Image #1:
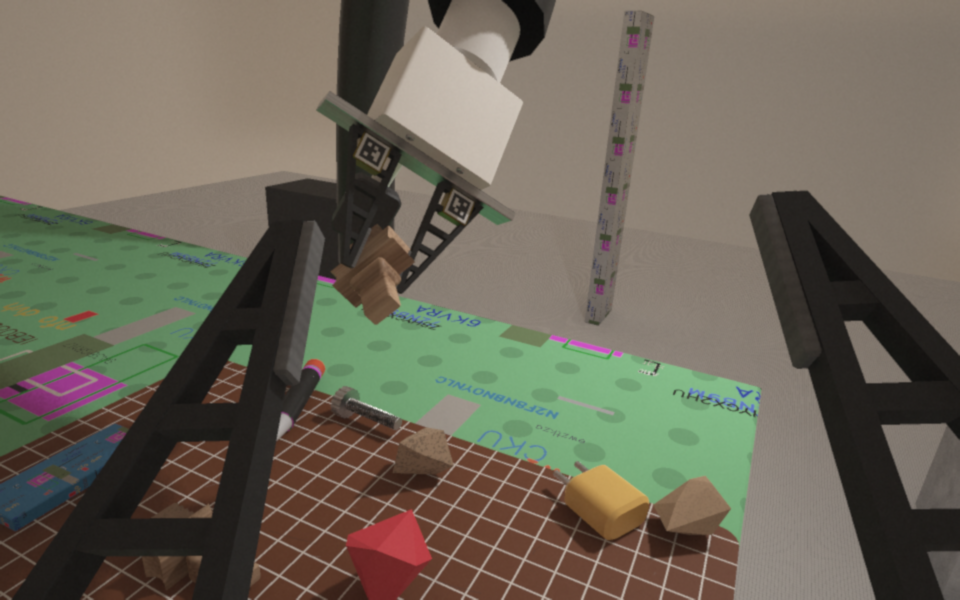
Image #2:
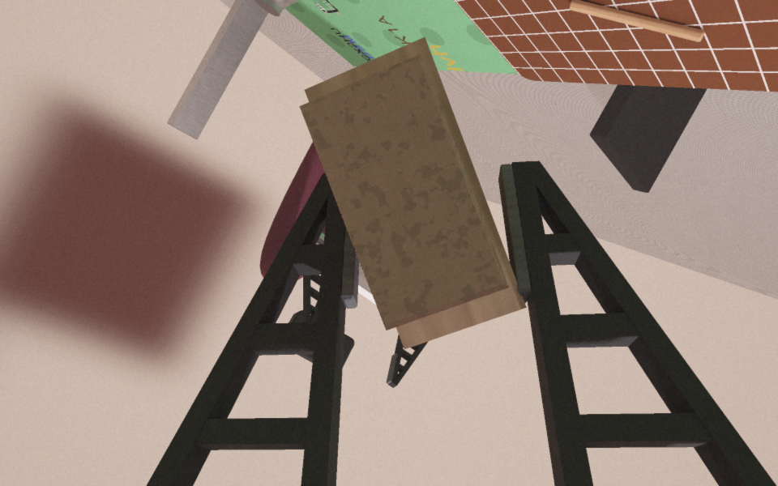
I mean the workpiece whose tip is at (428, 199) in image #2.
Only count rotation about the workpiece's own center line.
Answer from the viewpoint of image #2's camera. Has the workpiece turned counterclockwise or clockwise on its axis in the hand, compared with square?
counterclockwise

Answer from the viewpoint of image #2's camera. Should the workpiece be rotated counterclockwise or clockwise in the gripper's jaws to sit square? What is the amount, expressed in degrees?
18.2 degrees clockwise

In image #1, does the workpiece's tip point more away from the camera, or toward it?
toward
